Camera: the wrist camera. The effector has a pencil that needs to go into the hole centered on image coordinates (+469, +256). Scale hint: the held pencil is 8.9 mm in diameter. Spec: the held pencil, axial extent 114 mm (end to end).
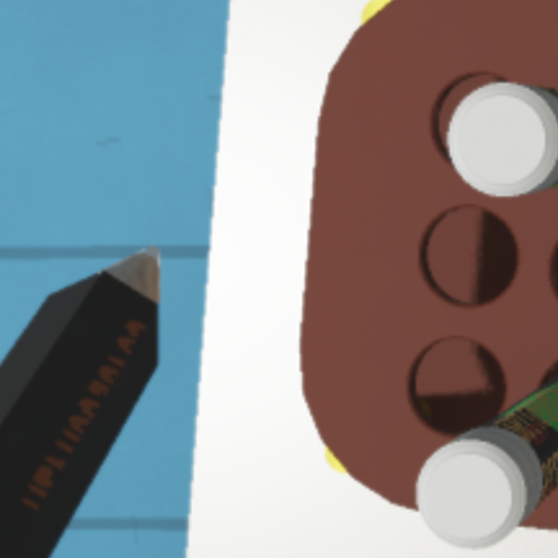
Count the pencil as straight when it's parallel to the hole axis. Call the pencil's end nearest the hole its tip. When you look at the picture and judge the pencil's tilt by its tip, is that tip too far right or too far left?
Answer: The tip is too far left.
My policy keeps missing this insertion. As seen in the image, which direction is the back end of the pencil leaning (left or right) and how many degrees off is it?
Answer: Right, 3 degrees
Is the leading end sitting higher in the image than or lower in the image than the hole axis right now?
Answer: Higher
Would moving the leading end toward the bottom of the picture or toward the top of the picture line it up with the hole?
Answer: Down
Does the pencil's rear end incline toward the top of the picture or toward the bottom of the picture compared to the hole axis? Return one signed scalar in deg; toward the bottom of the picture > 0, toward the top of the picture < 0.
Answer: +18
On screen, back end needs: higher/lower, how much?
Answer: Higher, 18°
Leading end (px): [153, 251]
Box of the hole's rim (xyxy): [420, 207, 517, 305]
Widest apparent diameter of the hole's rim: 99 px
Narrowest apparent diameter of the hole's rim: 96 px
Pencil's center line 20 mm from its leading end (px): [88, 354]
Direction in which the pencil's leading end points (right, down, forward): [0.03, -0.42, 0.91]
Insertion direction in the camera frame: [0.09, -0.12, 0.99]
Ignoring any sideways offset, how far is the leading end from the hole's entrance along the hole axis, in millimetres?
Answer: Unclear from nearly end-on: roughly 81 to 111 mm. A side view would help.
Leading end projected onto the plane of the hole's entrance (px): [386, 215]
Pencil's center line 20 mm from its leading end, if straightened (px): [66, 264]
